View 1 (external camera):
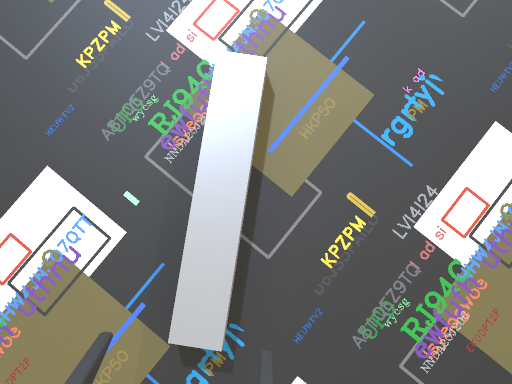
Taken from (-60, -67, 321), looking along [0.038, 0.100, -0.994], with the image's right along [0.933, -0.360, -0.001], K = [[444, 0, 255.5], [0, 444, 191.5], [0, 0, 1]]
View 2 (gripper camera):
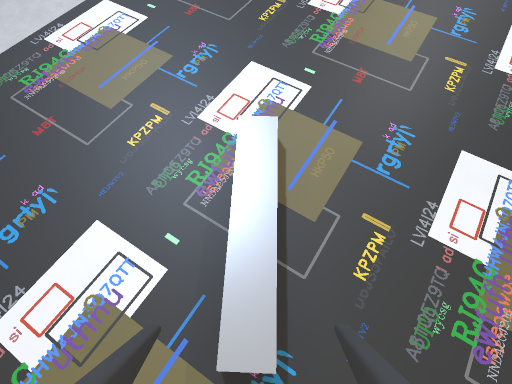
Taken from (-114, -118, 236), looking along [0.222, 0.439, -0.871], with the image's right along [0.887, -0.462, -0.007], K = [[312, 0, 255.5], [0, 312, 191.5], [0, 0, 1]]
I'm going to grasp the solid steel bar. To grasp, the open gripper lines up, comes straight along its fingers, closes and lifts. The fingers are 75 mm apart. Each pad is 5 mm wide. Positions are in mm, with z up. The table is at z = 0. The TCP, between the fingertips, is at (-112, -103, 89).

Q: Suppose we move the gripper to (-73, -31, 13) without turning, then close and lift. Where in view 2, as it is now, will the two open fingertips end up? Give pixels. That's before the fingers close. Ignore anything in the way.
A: (205, 224) and (302, 224)

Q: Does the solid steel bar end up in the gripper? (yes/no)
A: yes
